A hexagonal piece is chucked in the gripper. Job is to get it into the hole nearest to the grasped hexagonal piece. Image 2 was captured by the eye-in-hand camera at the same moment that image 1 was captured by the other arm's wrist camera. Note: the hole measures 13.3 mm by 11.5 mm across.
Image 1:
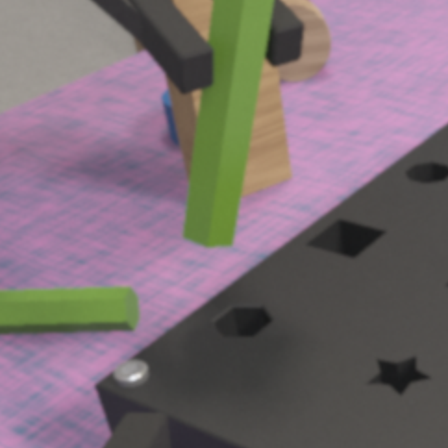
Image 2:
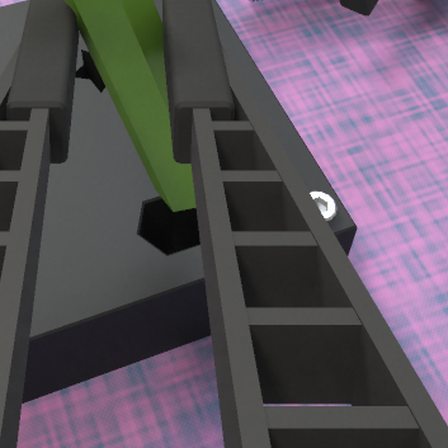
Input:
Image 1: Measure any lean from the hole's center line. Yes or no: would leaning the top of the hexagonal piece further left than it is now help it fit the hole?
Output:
yes

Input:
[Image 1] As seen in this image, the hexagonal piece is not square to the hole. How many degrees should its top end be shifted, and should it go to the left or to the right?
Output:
19 degrees, to the left

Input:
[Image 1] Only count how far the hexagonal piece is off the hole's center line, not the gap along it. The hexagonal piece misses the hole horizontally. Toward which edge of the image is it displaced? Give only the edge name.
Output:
left

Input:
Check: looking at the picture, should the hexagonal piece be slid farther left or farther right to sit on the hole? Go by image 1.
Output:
Farther right

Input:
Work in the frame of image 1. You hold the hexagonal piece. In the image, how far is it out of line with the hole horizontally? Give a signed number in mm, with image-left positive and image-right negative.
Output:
+4 mm

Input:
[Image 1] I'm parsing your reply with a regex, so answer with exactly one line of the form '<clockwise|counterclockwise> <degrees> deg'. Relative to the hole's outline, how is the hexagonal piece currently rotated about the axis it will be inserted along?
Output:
clockwise 20 deg

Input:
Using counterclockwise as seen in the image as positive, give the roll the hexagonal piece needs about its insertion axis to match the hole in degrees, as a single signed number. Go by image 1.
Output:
20

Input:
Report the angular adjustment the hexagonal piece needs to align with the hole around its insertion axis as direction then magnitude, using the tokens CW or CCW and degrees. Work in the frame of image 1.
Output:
CCW 20

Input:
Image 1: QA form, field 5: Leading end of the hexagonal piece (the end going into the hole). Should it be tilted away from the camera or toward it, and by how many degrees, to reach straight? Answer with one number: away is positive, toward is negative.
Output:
3°

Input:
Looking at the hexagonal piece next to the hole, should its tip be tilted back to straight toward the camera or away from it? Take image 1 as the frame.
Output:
Its tip should be tilted back away from the camera.

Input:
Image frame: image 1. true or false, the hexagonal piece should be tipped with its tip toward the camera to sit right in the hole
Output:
false

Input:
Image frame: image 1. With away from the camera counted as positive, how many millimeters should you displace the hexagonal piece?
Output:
-3 mm

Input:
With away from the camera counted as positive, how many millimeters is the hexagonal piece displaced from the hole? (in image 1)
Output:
3 mm

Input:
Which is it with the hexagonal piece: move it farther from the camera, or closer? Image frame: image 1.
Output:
Move it closer to the camera, 3 mm.
